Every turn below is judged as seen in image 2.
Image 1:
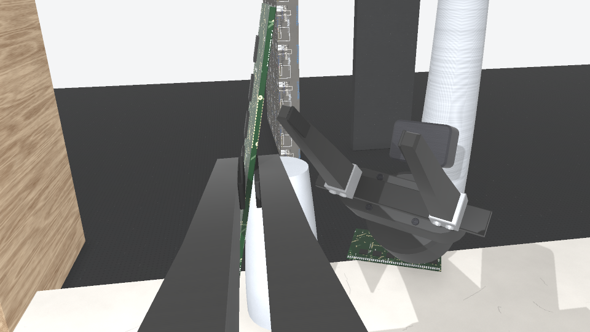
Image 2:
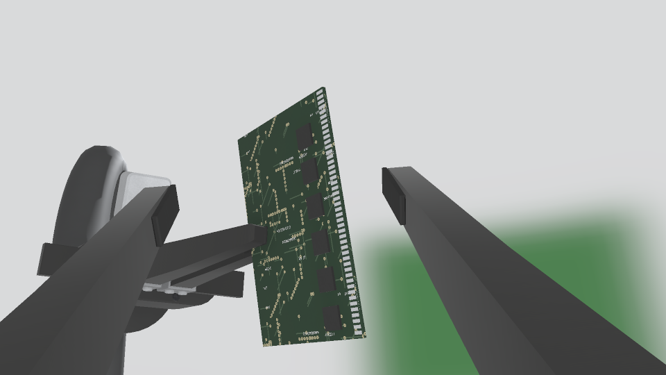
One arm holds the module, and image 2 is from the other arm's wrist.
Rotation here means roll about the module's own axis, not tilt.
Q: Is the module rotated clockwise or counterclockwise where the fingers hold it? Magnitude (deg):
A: Counterclockwise, 12°
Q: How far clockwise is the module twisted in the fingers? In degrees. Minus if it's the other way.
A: -12
